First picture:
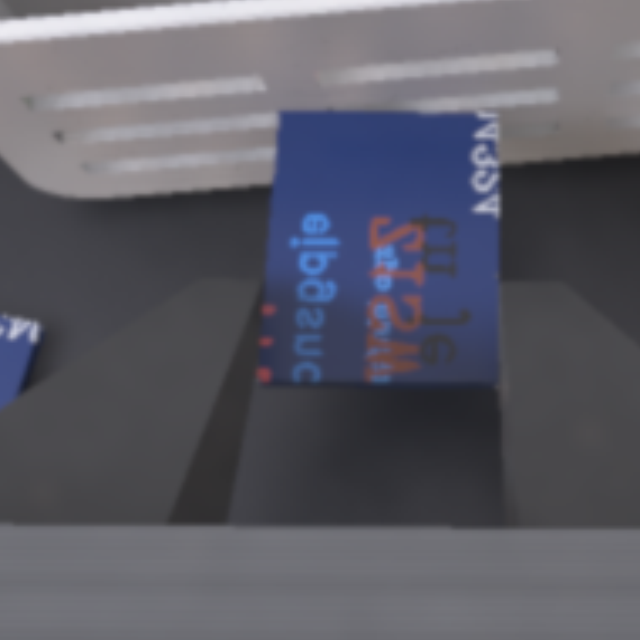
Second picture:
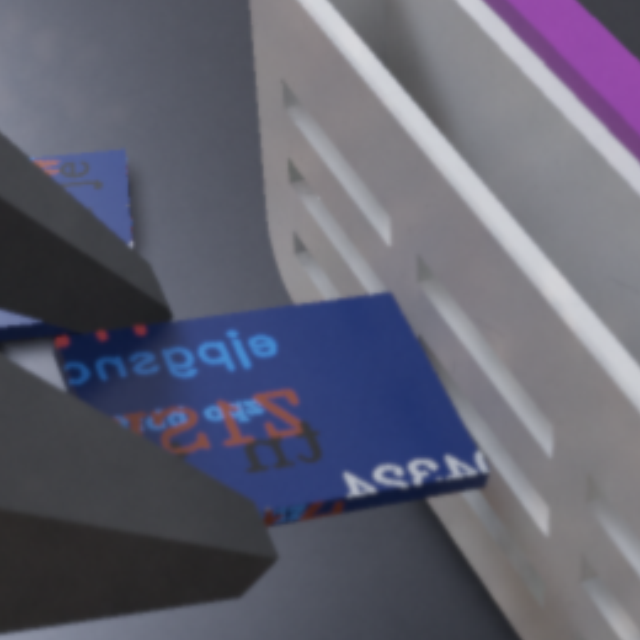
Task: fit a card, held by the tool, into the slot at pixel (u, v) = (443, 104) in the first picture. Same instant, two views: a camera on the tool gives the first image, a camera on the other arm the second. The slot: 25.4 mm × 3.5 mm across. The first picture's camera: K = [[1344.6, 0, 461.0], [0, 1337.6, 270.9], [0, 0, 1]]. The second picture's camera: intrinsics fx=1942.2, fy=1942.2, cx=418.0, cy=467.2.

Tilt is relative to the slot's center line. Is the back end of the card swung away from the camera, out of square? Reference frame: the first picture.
No

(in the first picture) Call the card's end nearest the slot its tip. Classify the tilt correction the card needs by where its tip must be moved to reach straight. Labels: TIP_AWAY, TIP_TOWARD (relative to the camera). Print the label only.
TIP_TOWARD

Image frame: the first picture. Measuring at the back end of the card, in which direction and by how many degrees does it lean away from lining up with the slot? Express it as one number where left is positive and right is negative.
+4.1°

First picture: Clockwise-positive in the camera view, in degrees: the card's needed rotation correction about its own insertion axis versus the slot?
-4.5°

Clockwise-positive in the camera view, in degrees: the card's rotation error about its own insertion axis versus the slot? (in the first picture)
4.5°

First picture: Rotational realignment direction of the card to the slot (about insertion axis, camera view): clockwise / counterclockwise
counterclockwise

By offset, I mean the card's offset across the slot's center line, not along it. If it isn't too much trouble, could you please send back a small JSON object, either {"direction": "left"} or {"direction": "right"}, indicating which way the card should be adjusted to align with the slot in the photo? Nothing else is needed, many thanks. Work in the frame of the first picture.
{"direction": "right"}

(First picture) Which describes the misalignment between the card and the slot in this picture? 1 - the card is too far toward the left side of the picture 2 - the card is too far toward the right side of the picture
1
